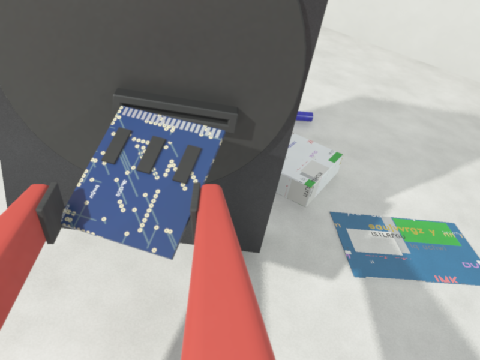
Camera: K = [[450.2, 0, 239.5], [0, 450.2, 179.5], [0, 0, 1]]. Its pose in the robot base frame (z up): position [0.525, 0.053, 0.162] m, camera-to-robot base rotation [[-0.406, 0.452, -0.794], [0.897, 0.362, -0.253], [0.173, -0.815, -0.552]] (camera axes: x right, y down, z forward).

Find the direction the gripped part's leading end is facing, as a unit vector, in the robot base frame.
[-0.85, -0.12, 0.52]

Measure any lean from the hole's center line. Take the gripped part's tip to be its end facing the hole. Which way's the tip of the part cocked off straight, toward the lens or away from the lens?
Toward

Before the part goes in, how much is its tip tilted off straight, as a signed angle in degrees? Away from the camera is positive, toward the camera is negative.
-34°

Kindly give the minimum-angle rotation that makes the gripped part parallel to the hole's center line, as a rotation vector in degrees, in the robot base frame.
[13, -29, 15]

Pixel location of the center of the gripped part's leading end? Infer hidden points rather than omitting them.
[172, 118]

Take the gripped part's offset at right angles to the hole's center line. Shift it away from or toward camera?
Away

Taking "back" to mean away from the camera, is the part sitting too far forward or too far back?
too far forward

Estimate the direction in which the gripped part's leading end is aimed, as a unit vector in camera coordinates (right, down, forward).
[0.32, -0.85, 0.42]

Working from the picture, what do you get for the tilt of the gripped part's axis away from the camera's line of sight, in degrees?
62

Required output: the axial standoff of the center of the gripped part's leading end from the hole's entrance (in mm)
12.5

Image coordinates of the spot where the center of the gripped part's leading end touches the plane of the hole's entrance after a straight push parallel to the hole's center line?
[176, 104]

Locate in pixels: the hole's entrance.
[175, 114]

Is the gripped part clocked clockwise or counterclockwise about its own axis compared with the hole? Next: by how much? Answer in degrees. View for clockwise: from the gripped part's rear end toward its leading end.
10° counterclockwise

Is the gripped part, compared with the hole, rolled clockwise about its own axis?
no

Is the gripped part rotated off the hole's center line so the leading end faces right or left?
right

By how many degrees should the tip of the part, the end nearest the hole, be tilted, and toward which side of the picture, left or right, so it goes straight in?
10° to the left
